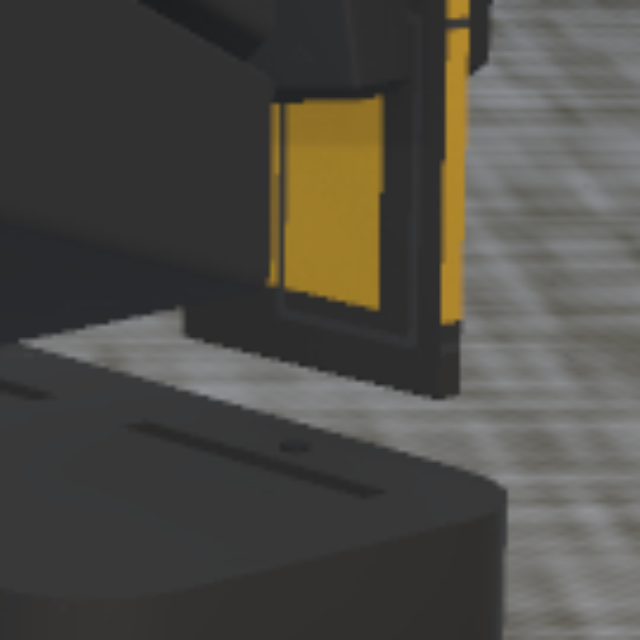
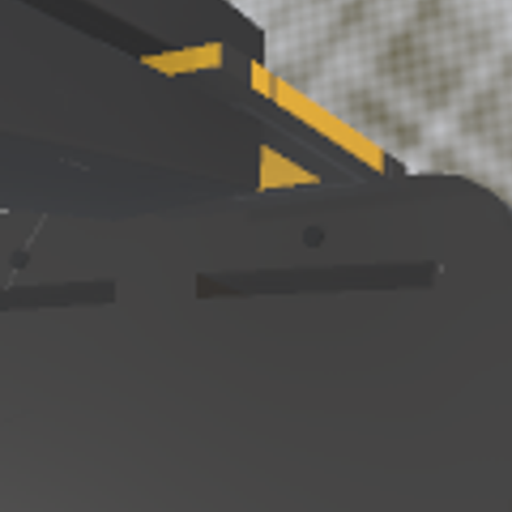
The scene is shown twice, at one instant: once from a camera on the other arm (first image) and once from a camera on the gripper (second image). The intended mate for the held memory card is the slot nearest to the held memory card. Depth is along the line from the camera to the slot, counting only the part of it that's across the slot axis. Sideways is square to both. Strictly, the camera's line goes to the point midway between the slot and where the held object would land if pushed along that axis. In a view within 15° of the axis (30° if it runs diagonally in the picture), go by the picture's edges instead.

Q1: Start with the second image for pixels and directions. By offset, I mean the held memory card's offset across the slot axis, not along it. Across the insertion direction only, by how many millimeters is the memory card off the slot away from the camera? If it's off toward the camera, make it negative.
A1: +3.6 mm
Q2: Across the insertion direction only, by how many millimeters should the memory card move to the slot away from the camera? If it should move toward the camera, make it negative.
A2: -3.6 mm
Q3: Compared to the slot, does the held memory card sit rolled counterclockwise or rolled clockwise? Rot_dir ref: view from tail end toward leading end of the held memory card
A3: Counterclockwise
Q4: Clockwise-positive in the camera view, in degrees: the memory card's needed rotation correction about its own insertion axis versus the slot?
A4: 3.1°
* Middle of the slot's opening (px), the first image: (252, 458)
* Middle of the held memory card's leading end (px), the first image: (319, 366)
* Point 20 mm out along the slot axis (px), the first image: (253, 160)
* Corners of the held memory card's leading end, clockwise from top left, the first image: (183, 338), (204, 333), (459, 396), (438, 401)
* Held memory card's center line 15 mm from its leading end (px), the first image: (321, 144)
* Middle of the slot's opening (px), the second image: (310, 279)
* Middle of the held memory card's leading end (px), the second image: (284, 194)
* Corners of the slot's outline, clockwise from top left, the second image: (197, 273), (434, 260), (433, 287), (195, 298)
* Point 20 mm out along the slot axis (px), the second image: (198, 225)
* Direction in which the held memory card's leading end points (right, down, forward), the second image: [0.43, 0.02, 0.90]
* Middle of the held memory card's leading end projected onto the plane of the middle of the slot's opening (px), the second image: (310, 209)
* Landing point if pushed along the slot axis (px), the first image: (318, 441)
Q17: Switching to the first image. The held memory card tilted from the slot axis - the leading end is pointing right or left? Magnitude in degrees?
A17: 0.0 deg
